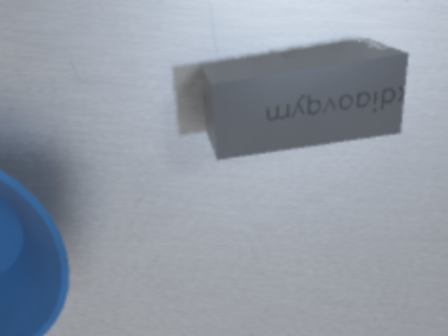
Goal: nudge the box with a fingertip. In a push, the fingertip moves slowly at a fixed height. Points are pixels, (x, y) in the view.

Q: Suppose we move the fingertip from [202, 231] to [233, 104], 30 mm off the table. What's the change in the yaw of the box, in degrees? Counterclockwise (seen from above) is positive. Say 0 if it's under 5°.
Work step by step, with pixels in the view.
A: In the view, it goes mostly up.
The center of mass is at [294, 97]. Projected to the push's height, it's at [300, 102].
The push's line passes left of the center of mass.
Pushing up, left of the center of mass, turns it clockwise.
Answer: -34
